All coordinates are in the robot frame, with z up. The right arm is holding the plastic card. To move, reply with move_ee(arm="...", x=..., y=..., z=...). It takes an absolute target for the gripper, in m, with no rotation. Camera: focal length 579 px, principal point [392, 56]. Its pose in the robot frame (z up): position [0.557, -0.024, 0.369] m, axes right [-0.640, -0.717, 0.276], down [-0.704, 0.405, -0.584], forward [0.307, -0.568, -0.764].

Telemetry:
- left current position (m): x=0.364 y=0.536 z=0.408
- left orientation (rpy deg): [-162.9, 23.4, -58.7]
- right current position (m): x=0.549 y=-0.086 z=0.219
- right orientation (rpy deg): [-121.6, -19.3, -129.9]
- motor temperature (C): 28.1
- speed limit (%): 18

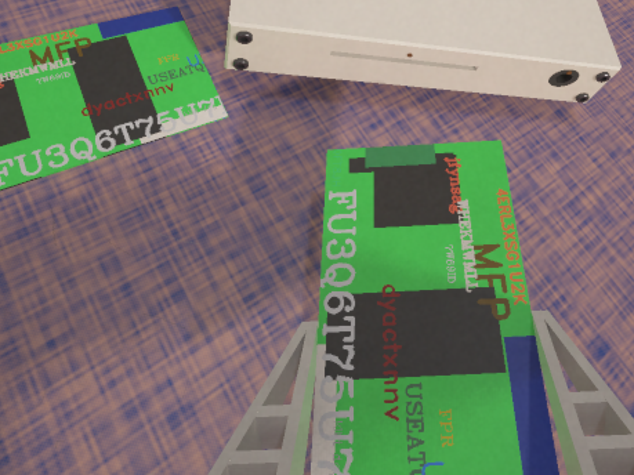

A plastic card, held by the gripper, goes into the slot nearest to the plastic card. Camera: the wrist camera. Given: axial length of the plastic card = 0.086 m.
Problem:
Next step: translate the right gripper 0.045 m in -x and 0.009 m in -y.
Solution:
move_ee(arm="right", x=0.504, y=-0.095, z=0.219)
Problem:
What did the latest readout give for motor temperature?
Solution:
28.1 C
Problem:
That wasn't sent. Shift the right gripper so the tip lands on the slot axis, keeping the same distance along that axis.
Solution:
move_ee(arm="right", x=0.547, y=-0.089, z=0.211)
